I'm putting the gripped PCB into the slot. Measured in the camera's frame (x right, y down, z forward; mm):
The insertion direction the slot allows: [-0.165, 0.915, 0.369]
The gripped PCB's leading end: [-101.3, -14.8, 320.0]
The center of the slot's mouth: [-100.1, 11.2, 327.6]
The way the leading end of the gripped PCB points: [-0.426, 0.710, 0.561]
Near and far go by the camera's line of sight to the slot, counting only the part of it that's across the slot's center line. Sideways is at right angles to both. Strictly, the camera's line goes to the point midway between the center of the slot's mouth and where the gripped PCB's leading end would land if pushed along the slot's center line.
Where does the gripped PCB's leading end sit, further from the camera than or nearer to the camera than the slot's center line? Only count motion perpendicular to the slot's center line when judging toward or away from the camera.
Further

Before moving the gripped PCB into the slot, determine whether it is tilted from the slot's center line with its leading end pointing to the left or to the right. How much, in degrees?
12° left

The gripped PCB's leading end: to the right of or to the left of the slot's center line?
Left

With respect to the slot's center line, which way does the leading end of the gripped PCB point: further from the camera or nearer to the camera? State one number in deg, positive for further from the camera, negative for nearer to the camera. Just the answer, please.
19
